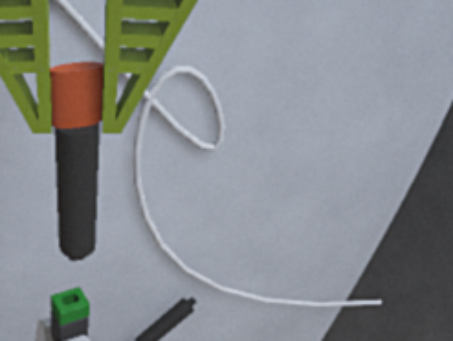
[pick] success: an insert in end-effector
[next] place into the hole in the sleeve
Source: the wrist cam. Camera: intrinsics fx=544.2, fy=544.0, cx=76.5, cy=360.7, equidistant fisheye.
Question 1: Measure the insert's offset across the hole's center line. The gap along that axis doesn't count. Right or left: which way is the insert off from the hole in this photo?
It's off to the right.
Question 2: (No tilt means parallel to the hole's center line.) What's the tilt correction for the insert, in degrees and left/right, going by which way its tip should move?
1.6° left
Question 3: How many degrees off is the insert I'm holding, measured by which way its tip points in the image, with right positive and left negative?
1.6°
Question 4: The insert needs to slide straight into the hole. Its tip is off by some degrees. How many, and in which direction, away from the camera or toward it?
3.4 degrees, away from the camera.
